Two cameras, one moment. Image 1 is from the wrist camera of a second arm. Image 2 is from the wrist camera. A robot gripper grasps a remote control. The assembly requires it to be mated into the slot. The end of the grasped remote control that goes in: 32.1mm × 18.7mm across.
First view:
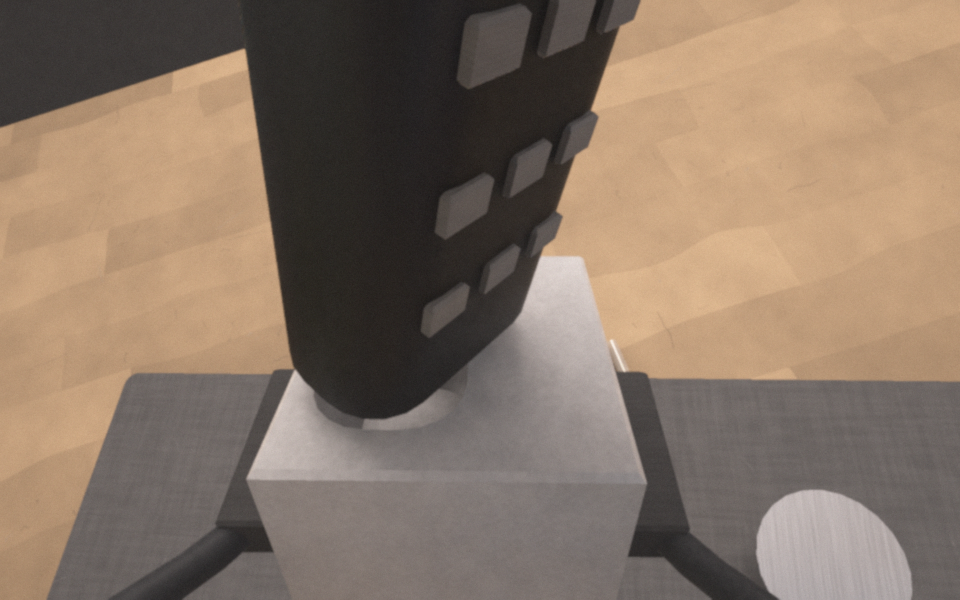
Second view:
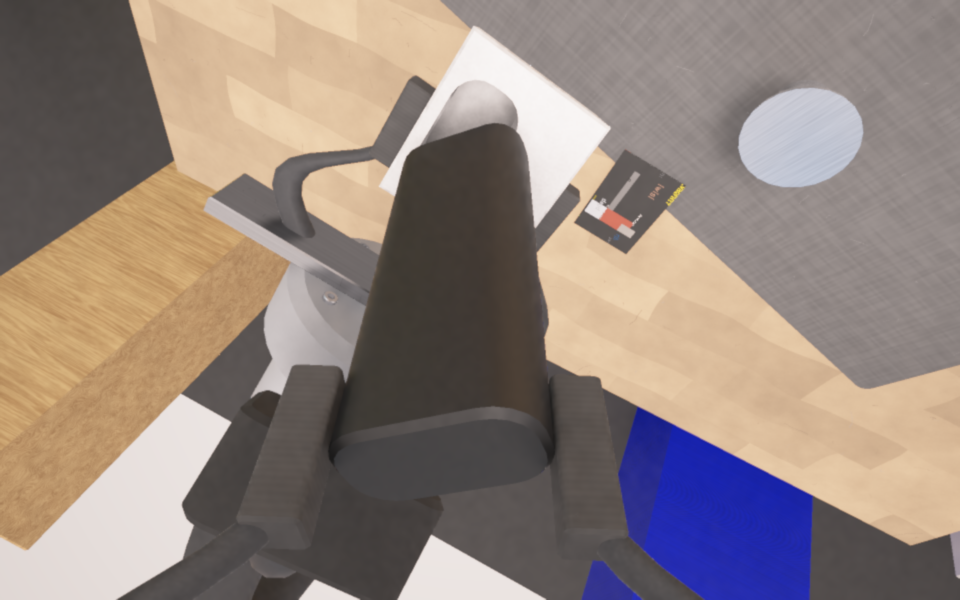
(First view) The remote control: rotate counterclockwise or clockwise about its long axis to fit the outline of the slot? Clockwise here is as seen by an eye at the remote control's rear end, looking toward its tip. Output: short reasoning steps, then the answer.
Across its tip, its midline runs from (371, 286) to (463, 359)
Matched to the slot, that would run from (351, 313) to (478, 330)
So it's rolled about 38° clockwise
Answer: counterclockwise
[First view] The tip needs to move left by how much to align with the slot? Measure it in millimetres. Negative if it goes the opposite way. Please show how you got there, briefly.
Tip at (415, 321), slot at (400, 340)
Gap along the axis ≈ 5.7 mm
Pushed straight in, it lands at (418, 355)
Its miss has a component of 17.0 px right
Scale that way ≈ 7.33 px/mm
Offset = 17.0 / 7.33 = 2.3 mm
Answer: 2.3
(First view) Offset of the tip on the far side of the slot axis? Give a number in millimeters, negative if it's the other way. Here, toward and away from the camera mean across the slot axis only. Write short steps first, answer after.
Tip at (415, 321), slot at (400, 340)
Gap along the axis ≈ 5.7 mm
Pushed straight in, it lands at (418, 355)
Its miss has a component of 16.6 px to the near side
Scale that way ≈ 4.58 px/mm
Offset = 16.6 / 4.58 = 3.6 mm
Answer: -3.6
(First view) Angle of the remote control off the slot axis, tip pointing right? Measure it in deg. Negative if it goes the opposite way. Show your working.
Tip at (415, 321)
30 mm back along its center line: (443, 107)
If it were straight, that would be at (394, 76)
The difference has a component of 42.1 px right
At about 10.7 px/mm, that's 42.1 / 10.7 = 3.9 mm
Its rear end leans asin(3.9 / 30) = 7° that way, so its tip points left
Answer: -7
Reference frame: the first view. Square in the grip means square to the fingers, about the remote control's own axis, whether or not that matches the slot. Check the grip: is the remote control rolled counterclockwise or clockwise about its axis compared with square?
counterclockwise
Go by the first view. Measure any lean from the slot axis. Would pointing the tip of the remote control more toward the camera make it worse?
No
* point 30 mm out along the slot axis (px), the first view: (376, 124)
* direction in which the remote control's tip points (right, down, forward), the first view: [-0.17, 0.66, 0.73]
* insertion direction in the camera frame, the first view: [0.00, 0.83, 0.56]
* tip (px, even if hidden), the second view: (465, 165)
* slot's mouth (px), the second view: (464, 144)
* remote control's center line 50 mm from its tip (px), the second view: (454, 294)
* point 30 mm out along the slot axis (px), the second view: (454, 169)
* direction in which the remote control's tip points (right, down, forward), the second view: [0.02, -0.67, 0.74]
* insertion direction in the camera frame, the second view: [0.05, -0.44, 0.90]
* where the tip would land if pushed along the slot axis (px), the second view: (467, 161)
